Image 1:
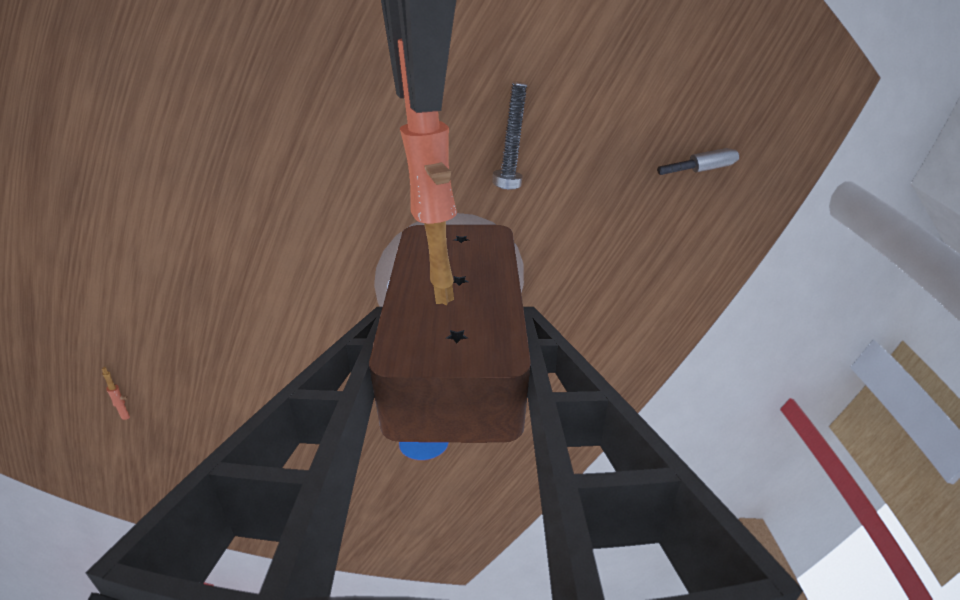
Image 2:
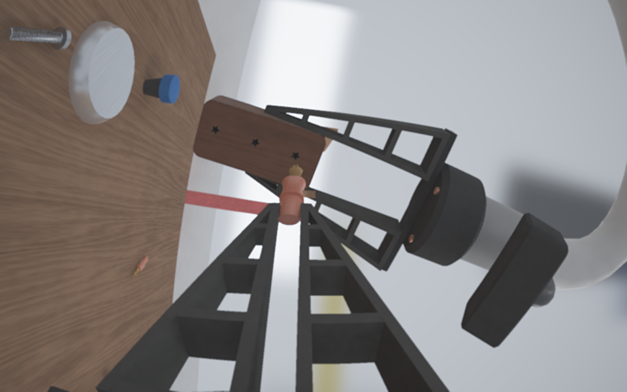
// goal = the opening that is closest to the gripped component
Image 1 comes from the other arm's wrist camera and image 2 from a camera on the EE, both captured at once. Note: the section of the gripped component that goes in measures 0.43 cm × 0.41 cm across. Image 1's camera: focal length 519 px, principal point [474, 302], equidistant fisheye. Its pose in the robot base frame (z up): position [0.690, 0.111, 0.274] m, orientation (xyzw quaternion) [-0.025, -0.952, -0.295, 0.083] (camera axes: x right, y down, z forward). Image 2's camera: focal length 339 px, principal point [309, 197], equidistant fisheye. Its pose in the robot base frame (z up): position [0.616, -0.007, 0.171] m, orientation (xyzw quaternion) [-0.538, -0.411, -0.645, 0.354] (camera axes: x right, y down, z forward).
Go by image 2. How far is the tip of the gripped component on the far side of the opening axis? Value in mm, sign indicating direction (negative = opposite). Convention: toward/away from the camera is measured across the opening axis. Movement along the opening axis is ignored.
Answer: +3.0
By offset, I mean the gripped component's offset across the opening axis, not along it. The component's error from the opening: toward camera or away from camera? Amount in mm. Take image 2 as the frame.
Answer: Away from camera, 3.0 mm.
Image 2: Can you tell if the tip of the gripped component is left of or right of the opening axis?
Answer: Right
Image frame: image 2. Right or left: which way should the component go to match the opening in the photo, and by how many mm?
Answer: Left, 1.0 mm
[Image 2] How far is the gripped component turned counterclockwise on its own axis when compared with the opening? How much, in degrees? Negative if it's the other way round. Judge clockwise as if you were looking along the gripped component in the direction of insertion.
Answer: +18.5
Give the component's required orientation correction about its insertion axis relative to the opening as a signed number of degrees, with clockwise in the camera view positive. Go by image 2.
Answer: 18.5°
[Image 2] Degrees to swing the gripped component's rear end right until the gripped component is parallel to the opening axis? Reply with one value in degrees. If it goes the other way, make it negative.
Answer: +1.4
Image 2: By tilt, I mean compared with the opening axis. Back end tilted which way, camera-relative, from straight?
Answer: Away from the camera.
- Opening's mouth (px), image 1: [457, 336]
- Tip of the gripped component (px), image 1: [444, 300]
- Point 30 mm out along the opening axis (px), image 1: [454, 224]
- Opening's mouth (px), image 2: [295, 155]
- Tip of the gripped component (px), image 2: [296, 166]
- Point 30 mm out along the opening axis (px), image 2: [293, 172]
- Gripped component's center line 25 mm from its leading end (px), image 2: [293, 185]
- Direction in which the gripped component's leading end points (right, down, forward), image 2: [0.02, -0.47, 0.88]
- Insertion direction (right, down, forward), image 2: [-0.01, -0.41, 0.91]
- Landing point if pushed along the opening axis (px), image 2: [296, 160]
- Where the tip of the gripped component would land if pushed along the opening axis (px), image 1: [445, 340]
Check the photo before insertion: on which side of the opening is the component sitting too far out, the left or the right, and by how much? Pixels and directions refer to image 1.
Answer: The left, 2.7 mm
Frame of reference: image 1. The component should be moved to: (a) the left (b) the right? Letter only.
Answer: b
